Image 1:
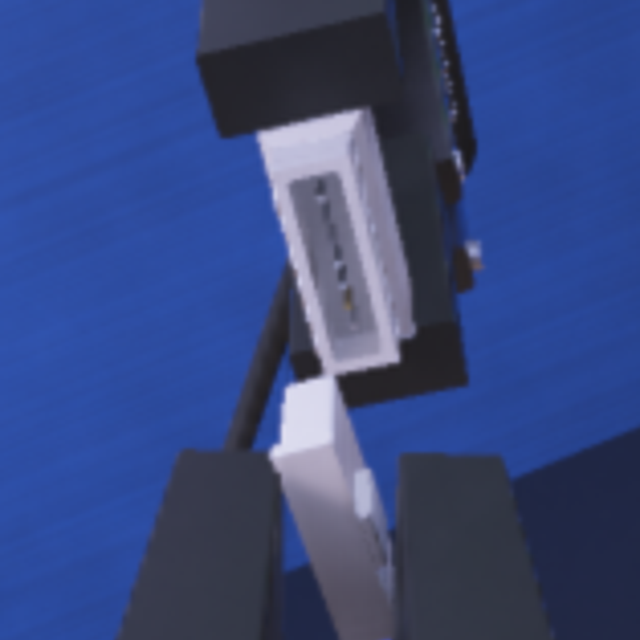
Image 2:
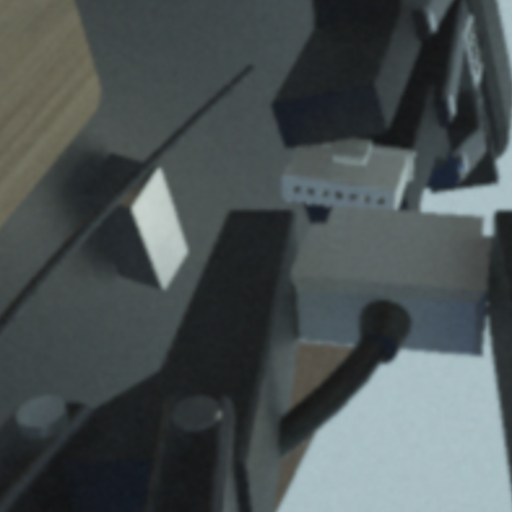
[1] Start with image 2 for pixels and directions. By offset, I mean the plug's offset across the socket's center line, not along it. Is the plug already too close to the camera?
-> No
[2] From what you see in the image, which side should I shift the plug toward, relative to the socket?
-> The right
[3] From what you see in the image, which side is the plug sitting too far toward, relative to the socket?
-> The left
